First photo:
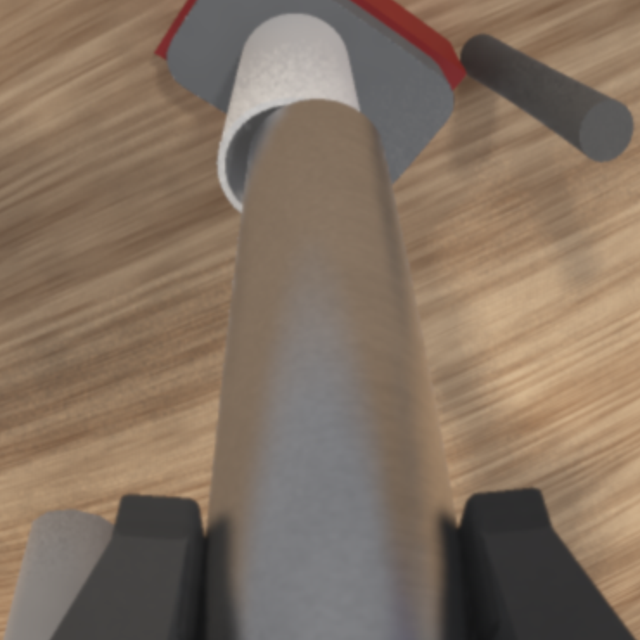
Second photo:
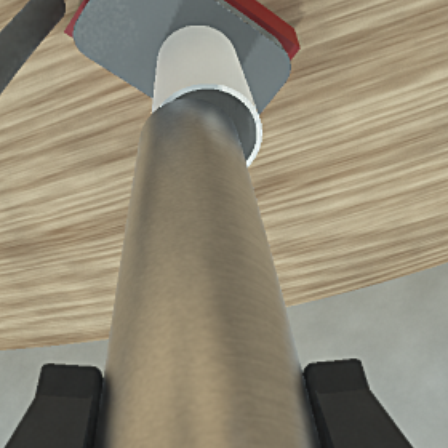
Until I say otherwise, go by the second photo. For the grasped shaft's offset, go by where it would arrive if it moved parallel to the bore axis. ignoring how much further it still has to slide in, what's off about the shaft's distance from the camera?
it's too far
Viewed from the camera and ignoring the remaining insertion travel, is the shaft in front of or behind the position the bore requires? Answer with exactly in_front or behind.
behind
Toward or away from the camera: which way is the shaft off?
Away from the camera
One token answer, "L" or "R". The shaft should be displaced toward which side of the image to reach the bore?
R
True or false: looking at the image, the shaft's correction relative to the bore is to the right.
True
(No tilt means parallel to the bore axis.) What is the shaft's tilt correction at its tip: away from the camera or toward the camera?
The tip needs 3.2° toward the camera.
